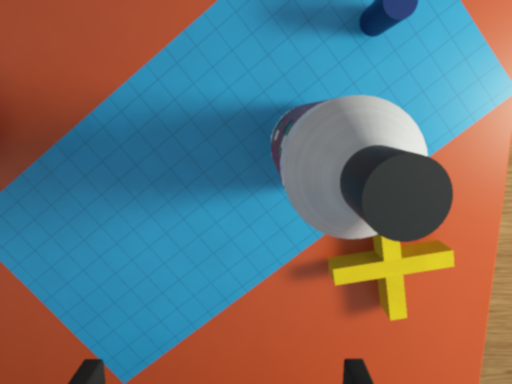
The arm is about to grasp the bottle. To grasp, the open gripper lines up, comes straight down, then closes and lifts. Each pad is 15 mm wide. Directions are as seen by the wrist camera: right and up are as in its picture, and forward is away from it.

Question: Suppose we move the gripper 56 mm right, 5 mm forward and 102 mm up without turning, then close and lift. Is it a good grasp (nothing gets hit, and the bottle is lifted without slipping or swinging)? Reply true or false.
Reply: false

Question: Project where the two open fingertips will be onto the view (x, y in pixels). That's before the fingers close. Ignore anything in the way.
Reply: [271, 84] and [498, 84]

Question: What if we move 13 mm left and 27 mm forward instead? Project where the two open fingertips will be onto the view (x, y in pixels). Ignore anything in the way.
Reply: [100, 348] and [294, 348]

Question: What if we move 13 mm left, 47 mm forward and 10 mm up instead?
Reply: [119, 309] and [291, 309]

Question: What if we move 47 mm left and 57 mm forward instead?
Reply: [58, 322] and [220, 322]
